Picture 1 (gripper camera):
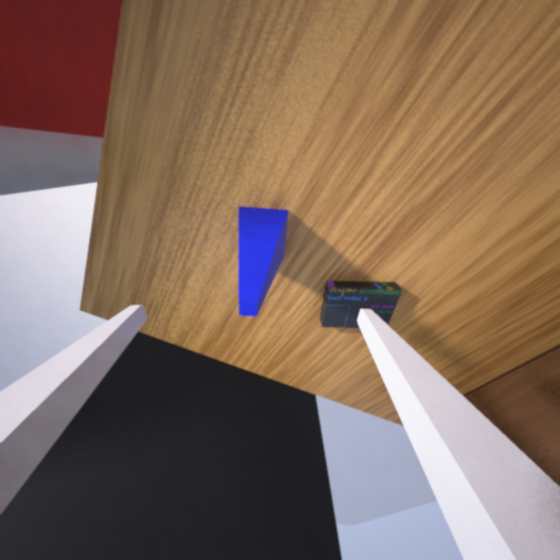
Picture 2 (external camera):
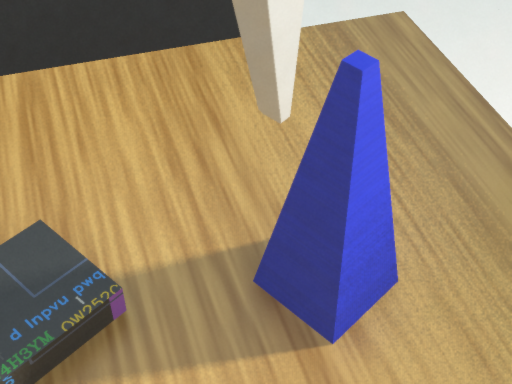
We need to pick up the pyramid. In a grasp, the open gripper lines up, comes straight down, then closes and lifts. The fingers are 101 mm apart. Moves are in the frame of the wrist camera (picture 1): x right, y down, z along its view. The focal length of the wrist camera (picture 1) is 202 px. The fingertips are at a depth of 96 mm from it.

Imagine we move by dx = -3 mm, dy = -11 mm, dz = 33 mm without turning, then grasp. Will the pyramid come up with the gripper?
Yes.

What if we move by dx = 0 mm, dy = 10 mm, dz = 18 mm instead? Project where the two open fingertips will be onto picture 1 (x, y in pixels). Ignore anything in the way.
(166, 323) and (346, 326)

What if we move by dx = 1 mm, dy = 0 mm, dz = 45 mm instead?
(190, 300) and (335, 303)

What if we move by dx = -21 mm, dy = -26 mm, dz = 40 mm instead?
(153, 262) and (304, 266)

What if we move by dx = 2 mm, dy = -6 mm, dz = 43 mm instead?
(189, 292) and (337, 295)

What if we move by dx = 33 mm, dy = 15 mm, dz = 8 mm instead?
(220, 338) and (416, 341)

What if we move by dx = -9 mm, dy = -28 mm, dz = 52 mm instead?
(180, 261) and (318, 264)
